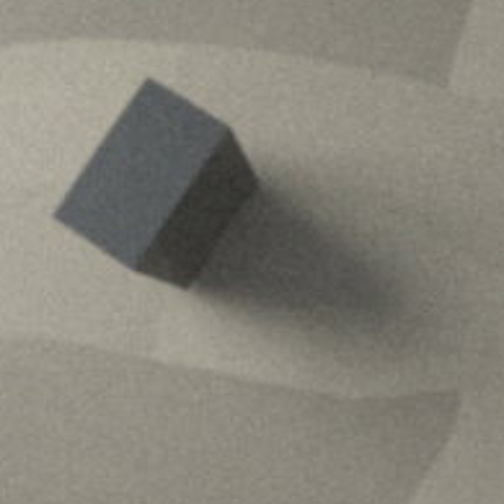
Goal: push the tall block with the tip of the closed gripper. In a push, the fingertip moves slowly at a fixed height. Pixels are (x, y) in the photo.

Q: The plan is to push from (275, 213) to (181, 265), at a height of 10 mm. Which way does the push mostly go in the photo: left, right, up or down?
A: left

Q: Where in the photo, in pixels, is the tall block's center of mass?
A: (168, 196)

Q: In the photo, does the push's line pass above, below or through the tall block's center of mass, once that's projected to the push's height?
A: Below it

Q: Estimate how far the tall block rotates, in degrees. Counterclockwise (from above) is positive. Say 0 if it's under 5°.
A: -22
